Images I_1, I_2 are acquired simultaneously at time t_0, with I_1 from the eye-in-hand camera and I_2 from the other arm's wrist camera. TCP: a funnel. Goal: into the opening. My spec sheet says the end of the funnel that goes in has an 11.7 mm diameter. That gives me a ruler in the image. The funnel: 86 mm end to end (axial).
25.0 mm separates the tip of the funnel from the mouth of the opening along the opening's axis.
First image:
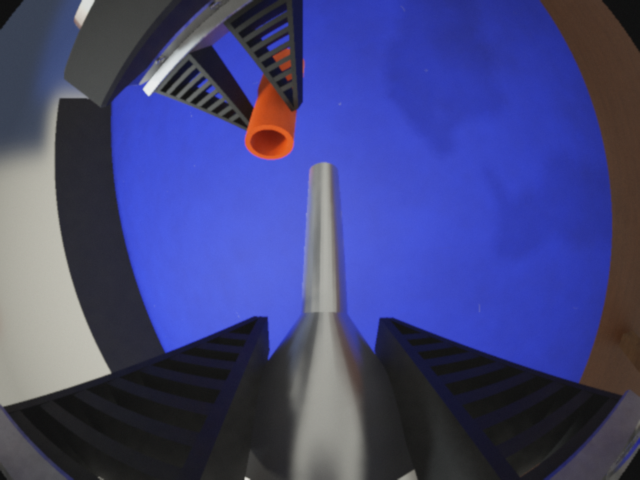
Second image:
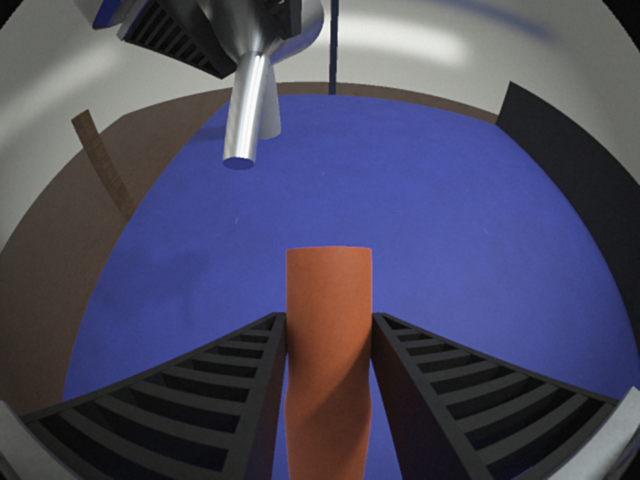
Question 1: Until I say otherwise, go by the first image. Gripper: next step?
Shift the funnel 20.9 mm to the left and 13.4 mm away from the viewer. Then guide it straight in.
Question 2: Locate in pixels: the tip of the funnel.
(323, 172)
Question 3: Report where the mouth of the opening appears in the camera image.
(268, 143)
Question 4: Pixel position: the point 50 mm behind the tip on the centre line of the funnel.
(324, 338)
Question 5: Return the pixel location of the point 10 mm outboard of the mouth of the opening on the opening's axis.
(265, 160)
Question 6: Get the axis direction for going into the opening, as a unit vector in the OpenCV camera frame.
[0.01, -0.94, 0.35]
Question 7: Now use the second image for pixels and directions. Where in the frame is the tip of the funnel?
(238, 163)
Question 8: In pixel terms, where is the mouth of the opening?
(328, 250)
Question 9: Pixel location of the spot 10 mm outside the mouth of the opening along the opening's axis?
(328, 210)
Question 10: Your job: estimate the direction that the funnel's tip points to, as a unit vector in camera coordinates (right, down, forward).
[0.01, 1.00, -0.08]
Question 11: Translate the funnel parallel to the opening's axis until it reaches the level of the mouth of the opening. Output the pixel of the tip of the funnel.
(233, 251)
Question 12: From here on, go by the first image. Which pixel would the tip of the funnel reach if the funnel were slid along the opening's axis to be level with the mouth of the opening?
(323, 123)
